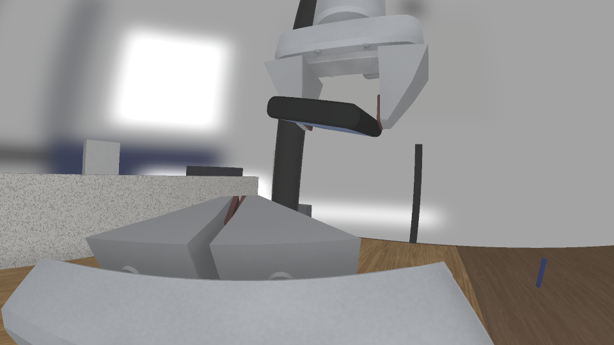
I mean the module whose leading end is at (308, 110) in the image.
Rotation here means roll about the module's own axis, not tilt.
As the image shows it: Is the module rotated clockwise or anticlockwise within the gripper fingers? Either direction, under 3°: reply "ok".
clockwise
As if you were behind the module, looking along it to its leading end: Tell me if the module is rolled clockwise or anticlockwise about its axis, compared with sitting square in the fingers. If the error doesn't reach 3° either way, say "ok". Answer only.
anticlockwise
